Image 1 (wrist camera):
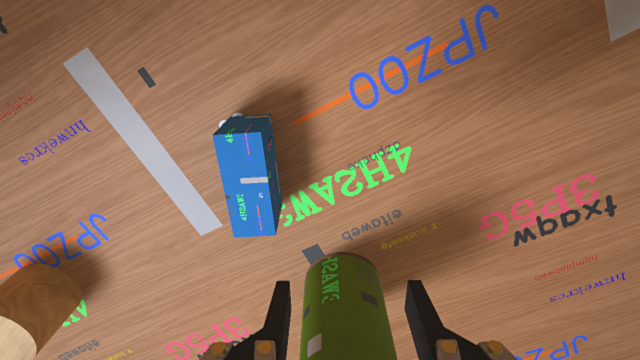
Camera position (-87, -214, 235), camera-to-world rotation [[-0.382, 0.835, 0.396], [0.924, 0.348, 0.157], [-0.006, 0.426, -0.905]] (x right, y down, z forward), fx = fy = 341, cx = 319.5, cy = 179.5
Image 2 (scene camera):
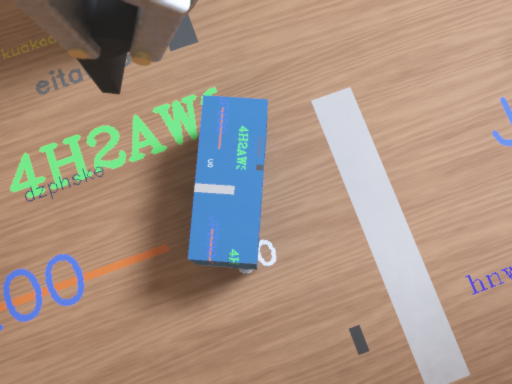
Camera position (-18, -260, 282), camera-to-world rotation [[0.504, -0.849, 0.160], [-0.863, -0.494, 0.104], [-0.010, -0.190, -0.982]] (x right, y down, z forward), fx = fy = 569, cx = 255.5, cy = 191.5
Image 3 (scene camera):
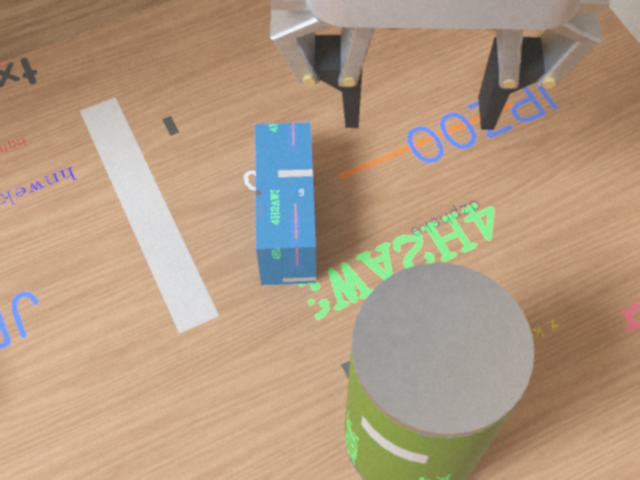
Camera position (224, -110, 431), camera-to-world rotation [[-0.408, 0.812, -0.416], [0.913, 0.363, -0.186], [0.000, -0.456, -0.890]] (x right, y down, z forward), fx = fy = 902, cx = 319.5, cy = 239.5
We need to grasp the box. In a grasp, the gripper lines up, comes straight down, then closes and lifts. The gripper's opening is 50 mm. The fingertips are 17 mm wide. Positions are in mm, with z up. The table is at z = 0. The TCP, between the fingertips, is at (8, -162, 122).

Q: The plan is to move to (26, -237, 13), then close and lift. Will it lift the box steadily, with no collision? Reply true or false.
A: false

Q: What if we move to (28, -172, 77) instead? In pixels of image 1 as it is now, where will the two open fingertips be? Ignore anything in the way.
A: (268, 256) and (355, 256)
